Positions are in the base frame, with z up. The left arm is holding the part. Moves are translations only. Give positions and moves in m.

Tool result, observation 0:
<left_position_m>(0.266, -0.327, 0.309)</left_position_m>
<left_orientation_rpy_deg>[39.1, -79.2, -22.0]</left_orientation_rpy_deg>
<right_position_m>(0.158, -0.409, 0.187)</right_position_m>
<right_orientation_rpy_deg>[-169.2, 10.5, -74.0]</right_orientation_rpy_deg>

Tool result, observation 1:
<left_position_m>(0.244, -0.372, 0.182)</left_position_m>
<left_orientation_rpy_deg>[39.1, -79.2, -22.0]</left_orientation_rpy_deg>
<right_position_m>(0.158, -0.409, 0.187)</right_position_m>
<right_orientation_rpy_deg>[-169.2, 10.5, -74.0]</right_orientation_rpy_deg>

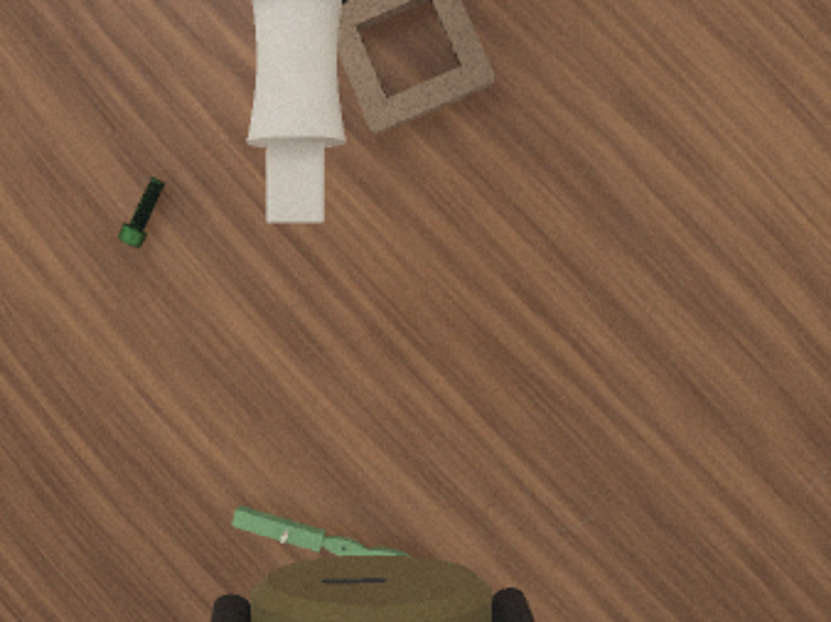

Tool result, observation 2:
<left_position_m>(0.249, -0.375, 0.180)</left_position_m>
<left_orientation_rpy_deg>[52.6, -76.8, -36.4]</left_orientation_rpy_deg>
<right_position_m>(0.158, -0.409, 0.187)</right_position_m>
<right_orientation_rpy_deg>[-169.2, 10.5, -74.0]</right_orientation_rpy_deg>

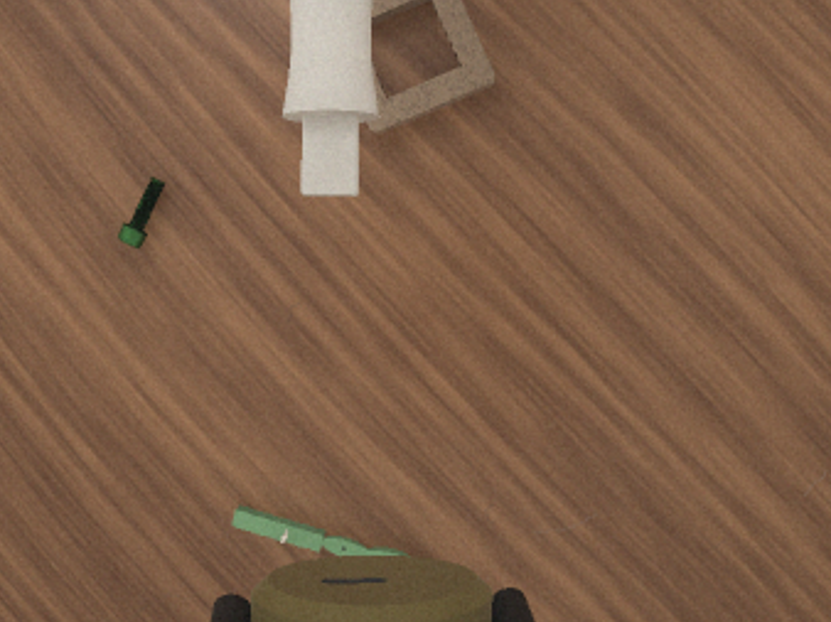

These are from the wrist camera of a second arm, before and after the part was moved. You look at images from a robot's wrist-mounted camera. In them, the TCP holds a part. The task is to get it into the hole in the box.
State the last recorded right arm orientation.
[-169.2, 10.5, -74.0]
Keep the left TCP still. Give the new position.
(0.249, -0.375, 0.180)
